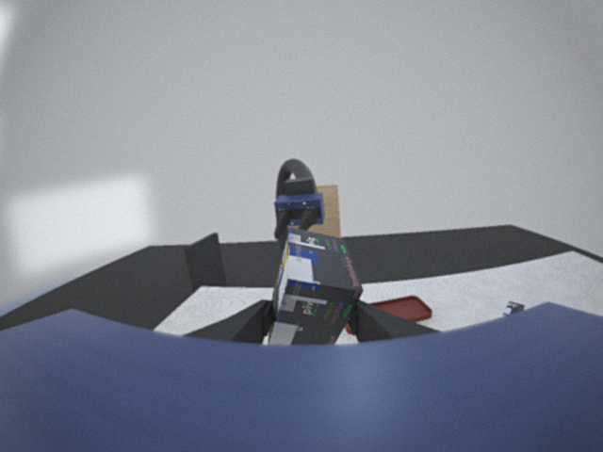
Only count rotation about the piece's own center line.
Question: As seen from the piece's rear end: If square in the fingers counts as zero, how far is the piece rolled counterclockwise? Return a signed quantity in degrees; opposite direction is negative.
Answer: -15
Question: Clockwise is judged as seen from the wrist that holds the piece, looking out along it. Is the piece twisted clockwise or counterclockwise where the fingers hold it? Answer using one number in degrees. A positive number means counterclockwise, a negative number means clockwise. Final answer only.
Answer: -15
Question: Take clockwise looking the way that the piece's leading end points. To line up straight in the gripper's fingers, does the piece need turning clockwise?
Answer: no
